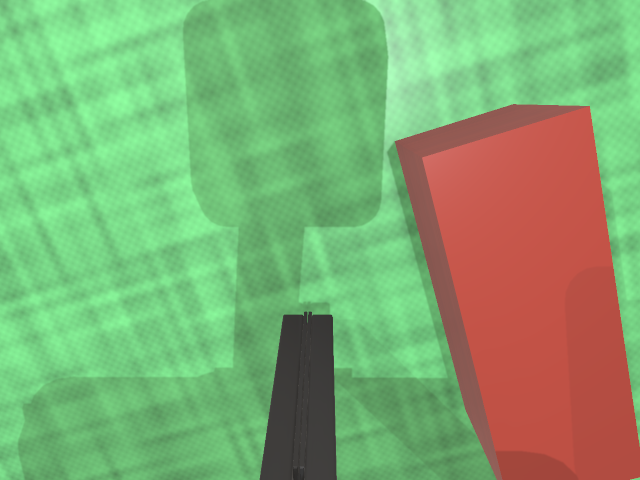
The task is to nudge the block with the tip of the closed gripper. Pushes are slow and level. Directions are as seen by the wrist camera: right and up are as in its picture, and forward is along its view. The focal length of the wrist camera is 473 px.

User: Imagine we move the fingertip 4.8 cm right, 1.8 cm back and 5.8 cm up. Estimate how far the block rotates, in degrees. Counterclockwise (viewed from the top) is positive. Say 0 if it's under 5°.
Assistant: -36

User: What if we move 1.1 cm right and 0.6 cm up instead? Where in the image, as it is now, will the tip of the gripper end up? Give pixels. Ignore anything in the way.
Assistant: (352, 304)

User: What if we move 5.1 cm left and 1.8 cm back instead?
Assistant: (63, 347)
